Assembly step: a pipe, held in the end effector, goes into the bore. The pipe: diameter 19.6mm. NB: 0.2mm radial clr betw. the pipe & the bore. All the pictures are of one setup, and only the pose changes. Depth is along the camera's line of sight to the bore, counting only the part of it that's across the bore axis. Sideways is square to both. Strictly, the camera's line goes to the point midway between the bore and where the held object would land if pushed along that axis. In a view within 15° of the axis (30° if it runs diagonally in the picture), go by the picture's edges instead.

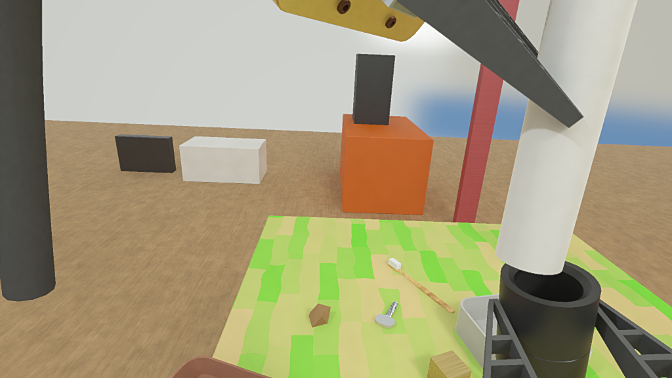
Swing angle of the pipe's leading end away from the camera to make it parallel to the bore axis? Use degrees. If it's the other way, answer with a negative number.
9

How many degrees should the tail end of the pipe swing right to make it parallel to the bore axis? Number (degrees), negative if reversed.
-7
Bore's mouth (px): (547,278)
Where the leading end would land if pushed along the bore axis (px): (525,278)
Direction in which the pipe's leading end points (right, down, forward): [-0.08, 0.96, 0.27]

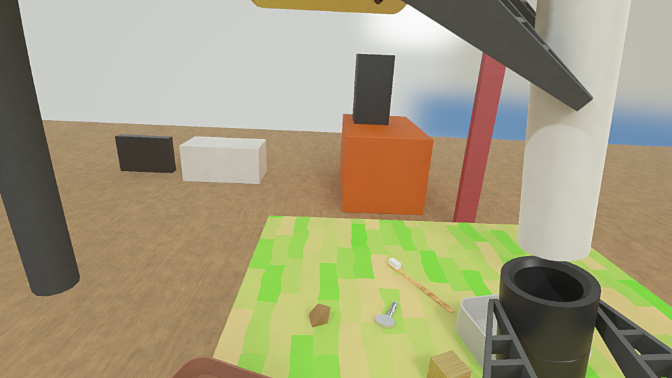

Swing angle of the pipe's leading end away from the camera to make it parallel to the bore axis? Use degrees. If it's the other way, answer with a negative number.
0

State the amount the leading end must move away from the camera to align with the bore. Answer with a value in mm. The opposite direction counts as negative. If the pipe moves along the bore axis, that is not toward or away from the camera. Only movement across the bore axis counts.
0.0

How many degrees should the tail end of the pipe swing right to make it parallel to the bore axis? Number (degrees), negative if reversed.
0
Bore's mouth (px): (547,278)
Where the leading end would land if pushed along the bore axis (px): (547,278)
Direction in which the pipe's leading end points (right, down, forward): [0.11, 0.93, 0.35]

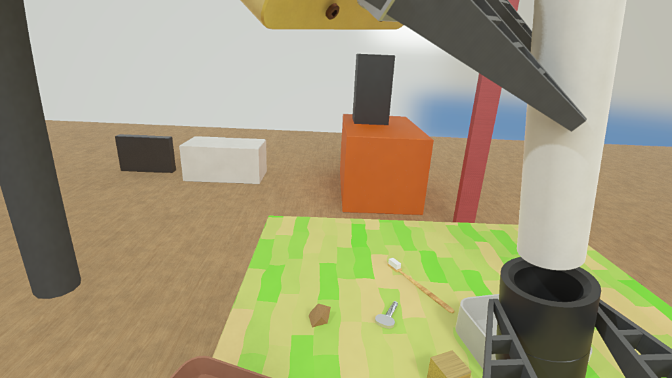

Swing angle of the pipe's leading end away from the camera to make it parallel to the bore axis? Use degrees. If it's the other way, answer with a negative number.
-2

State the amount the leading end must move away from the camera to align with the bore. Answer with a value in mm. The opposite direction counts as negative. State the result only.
-4.8

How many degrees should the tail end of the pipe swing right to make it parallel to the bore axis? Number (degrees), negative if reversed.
0
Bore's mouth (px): (547,278)
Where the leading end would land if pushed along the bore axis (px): (547,270)
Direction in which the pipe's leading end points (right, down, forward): [0.13, 0.92, 0.38]
